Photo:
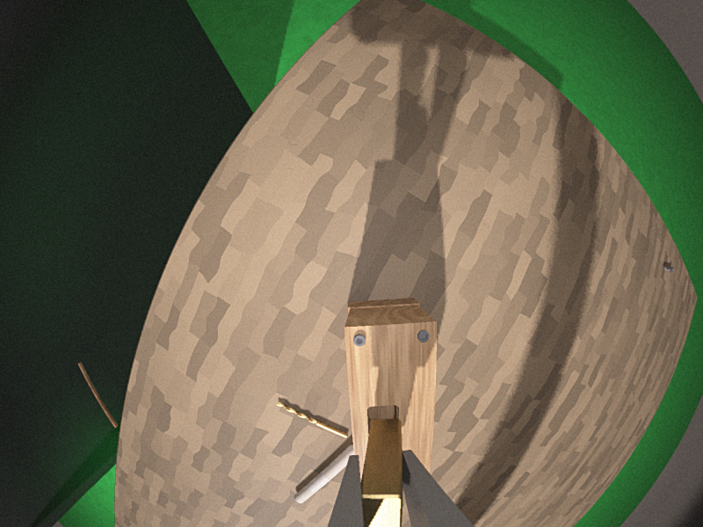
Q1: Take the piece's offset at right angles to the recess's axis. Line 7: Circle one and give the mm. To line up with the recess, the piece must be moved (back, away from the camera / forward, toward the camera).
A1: Forward, toward the camera, 2.1 mm
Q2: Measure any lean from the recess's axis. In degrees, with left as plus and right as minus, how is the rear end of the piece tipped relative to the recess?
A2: +5.5°
